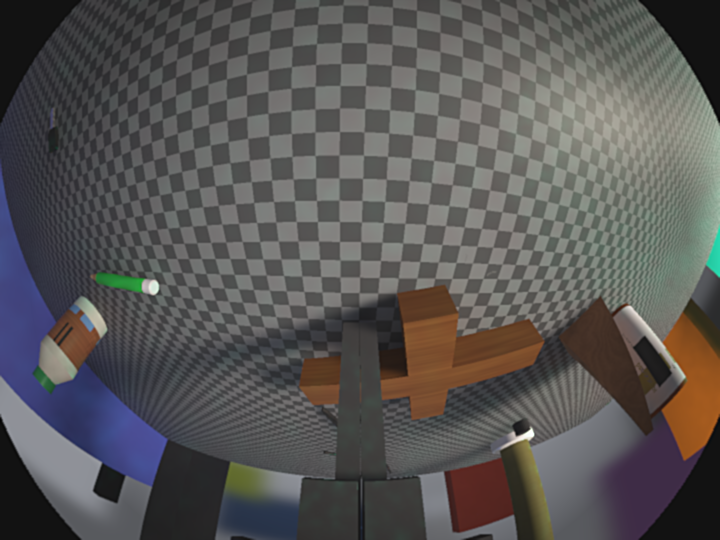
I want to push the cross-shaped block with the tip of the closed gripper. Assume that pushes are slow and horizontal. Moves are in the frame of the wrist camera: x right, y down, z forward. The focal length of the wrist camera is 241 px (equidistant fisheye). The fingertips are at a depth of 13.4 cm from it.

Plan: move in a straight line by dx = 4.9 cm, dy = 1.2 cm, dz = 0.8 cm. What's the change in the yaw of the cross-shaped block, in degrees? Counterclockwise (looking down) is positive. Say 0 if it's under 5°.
-19
